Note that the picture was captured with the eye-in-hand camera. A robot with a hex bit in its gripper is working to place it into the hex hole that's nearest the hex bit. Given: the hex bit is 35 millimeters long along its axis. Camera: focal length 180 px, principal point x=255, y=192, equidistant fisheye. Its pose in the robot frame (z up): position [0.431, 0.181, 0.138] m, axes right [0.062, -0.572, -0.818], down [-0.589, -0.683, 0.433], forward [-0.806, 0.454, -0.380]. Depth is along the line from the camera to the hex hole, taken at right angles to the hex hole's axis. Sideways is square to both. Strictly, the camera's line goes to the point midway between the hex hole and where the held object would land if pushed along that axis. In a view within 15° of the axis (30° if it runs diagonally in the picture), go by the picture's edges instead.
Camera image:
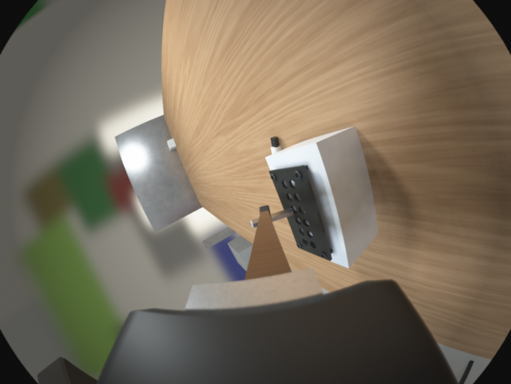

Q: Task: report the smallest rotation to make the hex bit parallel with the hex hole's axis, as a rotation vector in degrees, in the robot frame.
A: [16, 3, 0]
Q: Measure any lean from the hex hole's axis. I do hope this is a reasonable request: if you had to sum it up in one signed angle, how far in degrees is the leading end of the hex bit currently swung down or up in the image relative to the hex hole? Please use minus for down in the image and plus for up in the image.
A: -14°
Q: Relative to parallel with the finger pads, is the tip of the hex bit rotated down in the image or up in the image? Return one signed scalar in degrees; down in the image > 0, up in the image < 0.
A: +2
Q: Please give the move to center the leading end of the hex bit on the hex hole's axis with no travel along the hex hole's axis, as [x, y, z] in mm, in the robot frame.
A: [1.0, 0.1, 0.0]
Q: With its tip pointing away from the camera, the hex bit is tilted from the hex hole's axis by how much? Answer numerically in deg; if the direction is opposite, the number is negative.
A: -8
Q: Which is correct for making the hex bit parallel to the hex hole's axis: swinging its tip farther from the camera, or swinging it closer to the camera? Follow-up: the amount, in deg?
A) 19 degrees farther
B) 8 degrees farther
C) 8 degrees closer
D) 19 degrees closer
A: B
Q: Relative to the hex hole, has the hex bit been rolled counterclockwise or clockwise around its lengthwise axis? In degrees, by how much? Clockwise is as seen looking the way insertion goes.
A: Hard to tell from this view: probably between 49 degrees clockwise and 5 degrees counterclockwise. A closer look or another angle would help.
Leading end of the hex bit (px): x=292, y=211
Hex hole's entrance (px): x=293, y=209
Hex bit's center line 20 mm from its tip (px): x=269, y=218
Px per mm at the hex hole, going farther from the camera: 0.6
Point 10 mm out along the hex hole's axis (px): x=284, y=215
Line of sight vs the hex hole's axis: 60 degrees
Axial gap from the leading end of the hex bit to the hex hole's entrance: 1.9 mm
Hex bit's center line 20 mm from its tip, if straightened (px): x=273, y=223
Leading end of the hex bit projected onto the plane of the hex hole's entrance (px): x=293, y=210
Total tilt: 16 degrees
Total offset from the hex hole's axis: 1.0 mm
